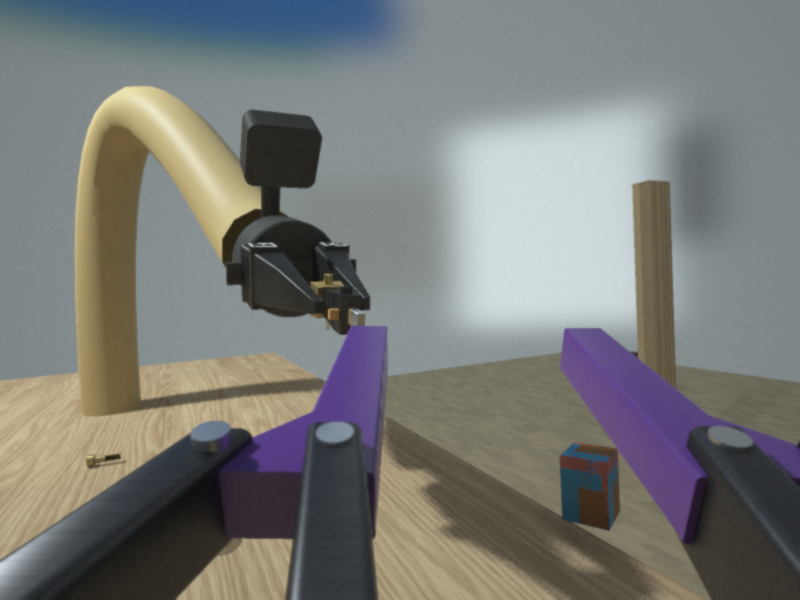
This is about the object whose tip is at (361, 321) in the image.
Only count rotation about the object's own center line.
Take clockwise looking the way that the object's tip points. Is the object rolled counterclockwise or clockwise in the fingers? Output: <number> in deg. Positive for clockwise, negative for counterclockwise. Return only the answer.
-1
